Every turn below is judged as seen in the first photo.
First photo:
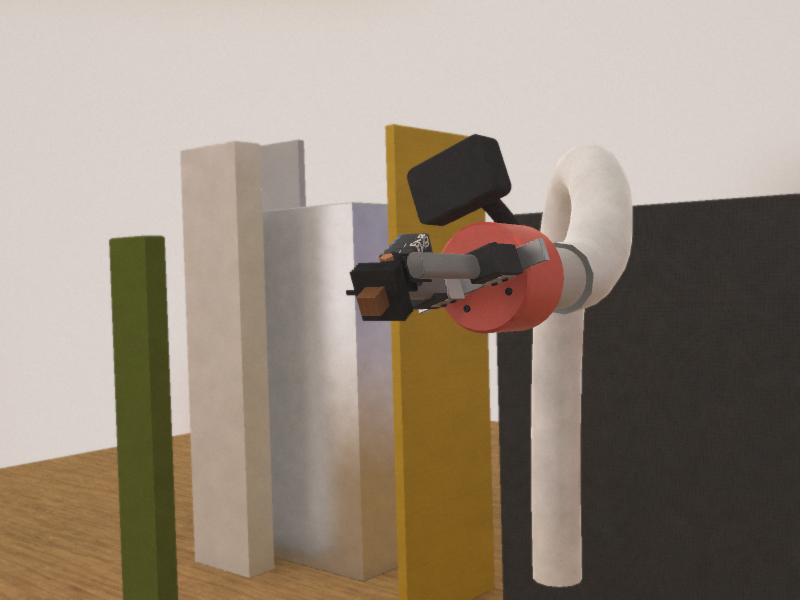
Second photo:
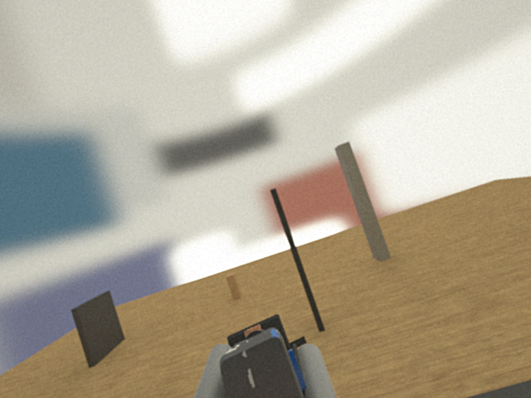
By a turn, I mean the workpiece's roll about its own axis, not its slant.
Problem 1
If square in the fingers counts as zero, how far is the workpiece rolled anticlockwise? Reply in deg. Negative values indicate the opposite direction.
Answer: -21
